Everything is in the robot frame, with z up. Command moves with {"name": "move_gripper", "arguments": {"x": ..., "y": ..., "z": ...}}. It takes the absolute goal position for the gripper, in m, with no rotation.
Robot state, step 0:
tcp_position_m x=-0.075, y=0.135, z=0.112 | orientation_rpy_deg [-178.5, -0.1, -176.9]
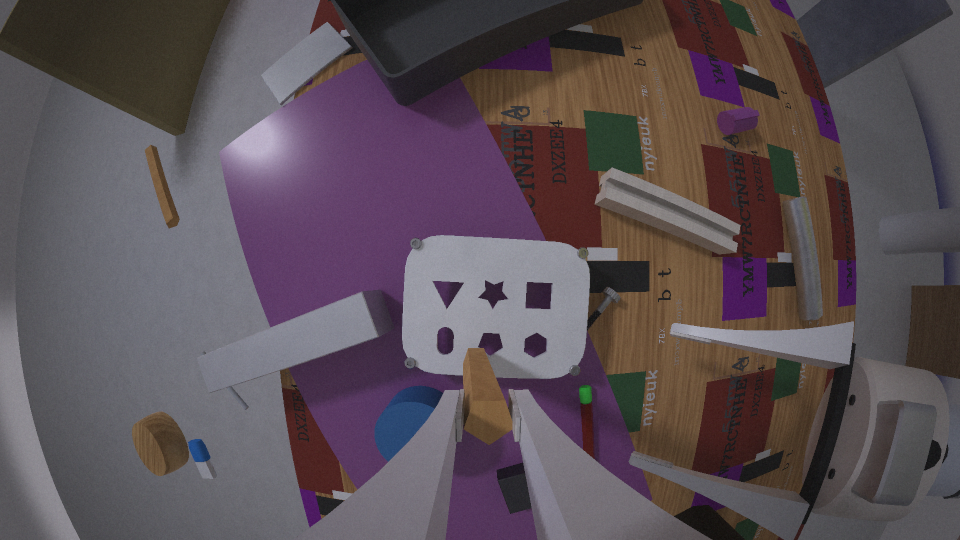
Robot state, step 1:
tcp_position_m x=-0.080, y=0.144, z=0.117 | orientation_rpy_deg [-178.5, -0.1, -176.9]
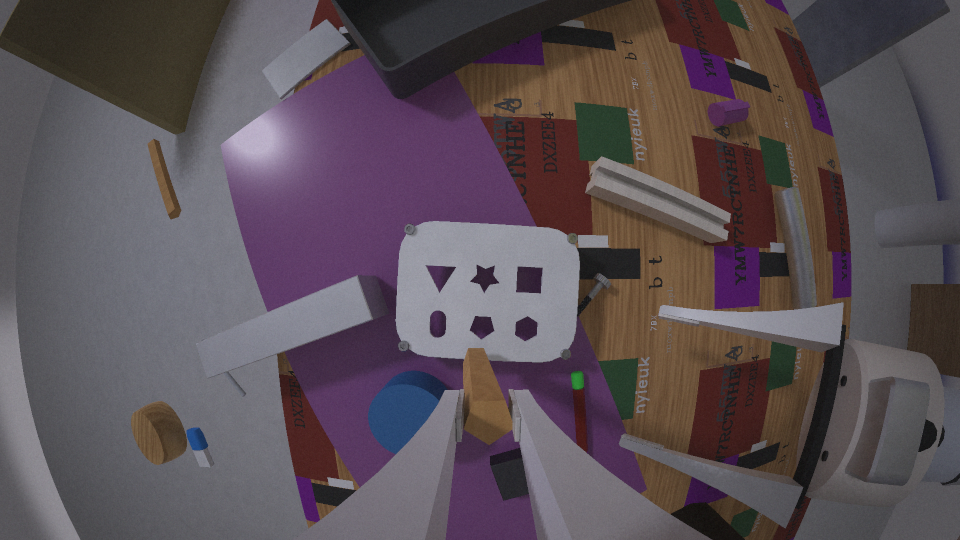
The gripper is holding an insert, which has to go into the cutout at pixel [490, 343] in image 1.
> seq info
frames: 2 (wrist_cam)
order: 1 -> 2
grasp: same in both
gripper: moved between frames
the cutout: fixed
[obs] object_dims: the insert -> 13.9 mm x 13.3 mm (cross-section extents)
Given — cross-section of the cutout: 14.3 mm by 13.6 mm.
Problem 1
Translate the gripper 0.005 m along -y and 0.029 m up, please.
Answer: {"name": "move_gripper", "arguments": {"x": -0.080, "y": 0.139, "z": 0.146}}
